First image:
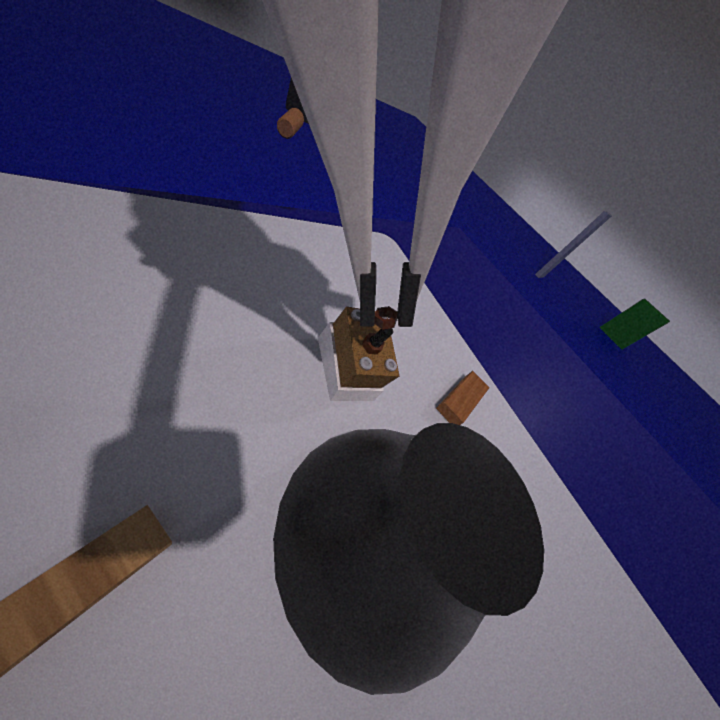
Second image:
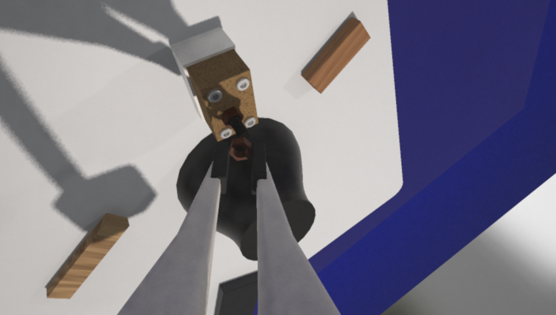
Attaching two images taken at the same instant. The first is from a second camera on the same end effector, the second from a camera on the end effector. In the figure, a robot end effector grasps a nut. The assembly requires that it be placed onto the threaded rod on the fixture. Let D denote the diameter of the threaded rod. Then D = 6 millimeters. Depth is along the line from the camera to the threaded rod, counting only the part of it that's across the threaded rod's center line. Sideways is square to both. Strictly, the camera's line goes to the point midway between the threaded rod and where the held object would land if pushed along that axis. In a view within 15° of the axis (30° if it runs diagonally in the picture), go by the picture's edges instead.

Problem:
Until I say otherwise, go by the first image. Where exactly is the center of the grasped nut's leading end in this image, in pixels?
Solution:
[385, 322]
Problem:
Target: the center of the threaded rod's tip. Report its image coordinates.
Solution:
[388, 329]
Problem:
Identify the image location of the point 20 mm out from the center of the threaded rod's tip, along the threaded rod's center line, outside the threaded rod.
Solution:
[413, 306]
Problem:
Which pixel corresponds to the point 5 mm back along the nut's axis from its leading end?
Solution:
[386, 313]
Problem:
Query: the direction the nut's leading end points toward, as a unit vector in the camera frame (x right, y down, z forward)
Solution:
[0.00, 0.67, 0.74]
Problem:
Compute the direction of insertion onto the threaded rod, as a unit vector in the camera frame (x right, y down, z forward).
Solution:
[-0.46, 0.41, 0.79]
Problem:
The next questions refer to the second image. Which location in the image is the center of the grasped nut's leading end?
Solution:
[240, 145]
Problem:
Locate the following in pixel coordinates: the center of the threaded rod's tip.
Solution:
[245, 136]
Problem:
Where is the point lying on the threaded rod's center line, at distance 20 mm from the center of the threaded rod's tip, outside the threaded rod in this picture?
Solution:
[263, 165]
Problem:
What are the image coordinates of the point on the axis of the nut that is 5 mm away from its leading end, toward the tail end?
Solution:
[240, 151]
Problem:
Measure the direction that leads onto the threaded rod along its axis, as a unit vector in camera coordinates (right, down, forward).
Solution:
[-0.49, -0.70, 0.52]
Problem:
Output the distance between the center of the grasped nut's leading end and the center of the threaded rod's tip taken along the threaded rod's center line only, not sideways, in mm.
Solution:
4.6 mm
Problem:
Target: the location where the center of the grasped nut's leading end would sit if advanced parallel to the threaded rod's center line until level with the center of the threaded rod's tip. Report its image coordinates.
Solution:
[236, 139]
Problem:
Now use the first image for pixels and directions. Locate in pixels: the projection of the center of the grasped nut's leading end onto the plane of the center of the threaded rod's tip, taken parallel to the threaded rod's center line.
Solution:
[380, 327]
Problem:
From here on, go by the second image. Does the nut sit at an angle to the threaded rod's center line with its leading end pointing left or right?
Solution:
right
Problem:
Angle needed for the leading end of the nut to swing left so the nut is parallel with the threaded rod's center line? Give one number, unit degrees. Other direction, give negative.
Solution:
+18
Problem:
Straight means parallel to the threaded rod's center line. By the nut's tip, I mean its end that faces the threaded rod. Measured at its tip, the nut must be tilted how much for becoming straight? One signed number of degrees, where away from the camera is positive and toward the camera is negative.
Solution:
-25°
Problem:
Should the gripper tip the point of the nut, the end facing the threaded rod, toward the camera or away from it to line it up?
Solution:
Toward the camera
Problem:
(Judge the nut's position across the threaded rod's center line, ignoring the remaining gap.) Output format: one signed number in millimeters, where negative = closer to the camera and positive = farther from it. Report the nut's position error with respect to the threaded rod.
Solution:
-1.7
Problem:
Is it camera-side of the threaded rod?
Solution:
Yes.
